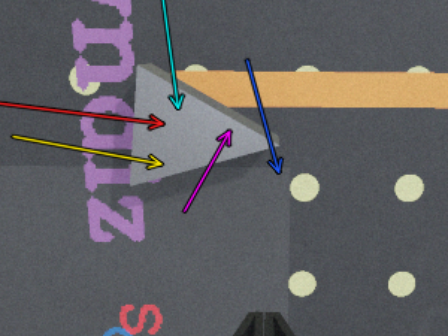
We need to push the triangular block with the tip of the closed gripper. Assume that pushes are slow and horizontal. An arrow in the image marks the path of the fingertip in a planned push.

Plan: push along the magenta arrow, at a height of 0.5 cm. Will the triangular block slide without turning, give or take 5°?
No.
